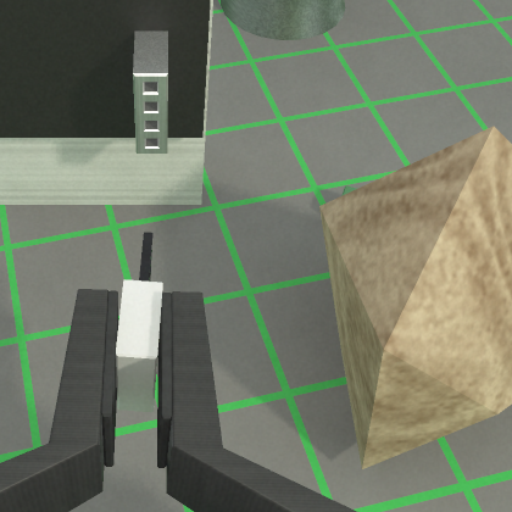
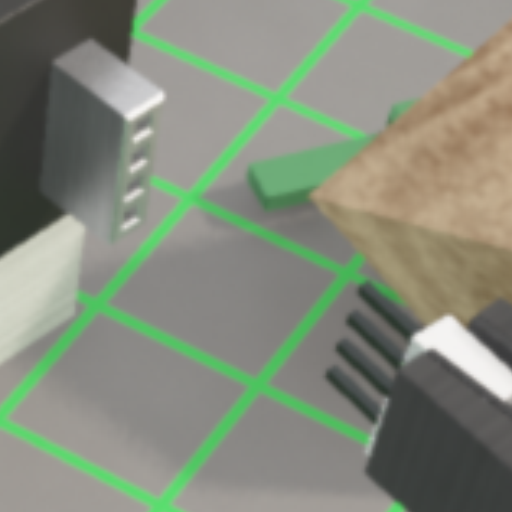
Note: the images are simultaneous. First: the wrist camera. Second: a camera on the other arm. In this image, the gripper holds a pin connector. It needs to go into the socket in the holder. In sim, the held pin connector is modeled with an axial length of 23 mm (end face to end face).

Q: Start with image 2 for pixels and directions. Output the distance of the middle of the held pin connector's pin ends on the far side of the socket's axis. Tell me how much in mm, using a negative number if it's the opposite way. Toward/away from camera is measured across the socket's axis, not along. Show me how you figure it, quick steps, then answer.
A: Image 2: leading end at (345, 329), socket at (137, 172)
Image 1: leading end at (147, 259), socket at (151, 117)
Let g be the gap along the axis, d the offset away from image 2's camera, and s the offset downward in image 2
s ≈ -0.1 mm
In image 2 it looks 32.0 mm out along the axis: 0.88 g + 0.47 d = 32.0
In image 1 it looks -0.2 mm across the axis (right is positive): 0.67 d - 0.75 s = -0.2
Solving: g = 36.6 mm, d = -0.4 mm
Answer: -0.4
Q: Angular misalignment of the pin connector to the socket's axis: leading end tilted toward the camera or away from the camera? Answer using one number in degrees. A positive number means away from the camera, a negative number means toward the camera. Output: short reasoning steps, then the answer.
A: Leading end at (345, 329)
10 mm back along its center line: (401, 382)
If it were straight, that would be at (406, 376)
The difference has a component of 0.3 px away from the camera
At about 2.82 px/mm, that's 0.3 / 2.82 = 0.1 mm
Its rear end leans asin(0.1 / 10) = 1° that way, so its leading end points toward the camera
Answer: -1
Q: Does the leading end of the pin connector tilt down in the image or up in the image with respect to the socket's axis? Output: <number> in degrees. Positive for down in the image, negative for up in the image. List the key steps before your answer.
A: Leading end at (345, 329)
10 mm back along its center line: (401, 382)
If it were straight, that would be at (406, 376)
The difference has a component of 7.5 px down in the image
At about 8.52 px/mm, that's 7.5 / 8.52 = 0.9 mm
Its rear end leans asin(0.9 / 10) = 5° that way, so its leading end points up in the image
Answer: -5
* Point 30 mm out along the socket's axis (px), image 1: (148, 231)
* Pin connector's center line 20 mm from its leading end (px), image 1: (137, 365)
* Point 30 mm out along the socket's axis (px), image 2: (307, 302)
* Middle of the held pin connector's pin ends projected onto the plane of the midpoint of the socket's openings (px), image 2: (137, 170)
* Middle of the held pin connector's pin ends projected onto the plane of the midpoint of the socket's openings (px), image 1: (150, 115)
